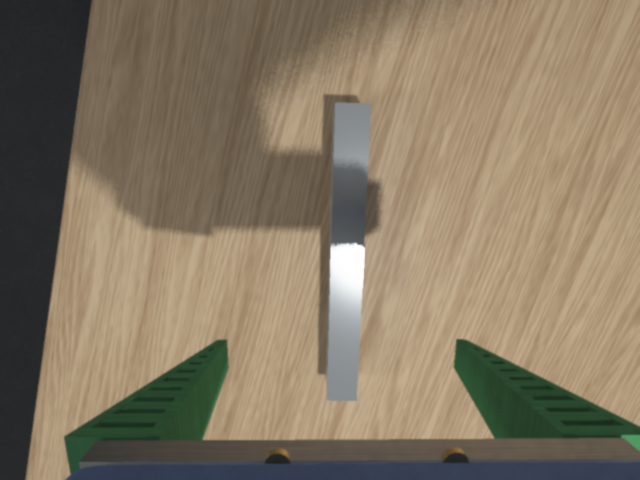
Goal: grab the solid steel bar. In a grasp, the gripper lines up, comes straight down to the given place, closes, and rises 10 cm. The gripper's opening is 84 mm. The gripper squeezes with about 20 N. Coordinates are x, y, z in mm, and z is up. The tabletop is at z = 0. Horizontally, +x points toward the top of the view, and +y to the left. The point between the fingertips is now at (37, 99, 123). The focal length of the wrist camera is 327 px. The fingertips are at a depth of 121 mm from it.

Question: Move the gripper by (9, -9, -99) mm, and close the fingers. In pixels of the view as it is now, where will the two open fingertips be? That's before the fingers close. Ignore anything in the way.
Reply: (280, 260) and (407, 260)

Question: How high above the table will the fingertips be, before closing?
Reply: 24 mm

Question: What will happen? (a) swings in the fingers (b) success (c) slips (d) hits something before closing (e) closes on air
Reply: b

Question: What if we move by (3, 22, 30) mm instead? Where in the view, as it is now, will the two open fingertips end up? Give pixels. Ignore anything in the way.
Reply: (118, 403) and (423, 402)
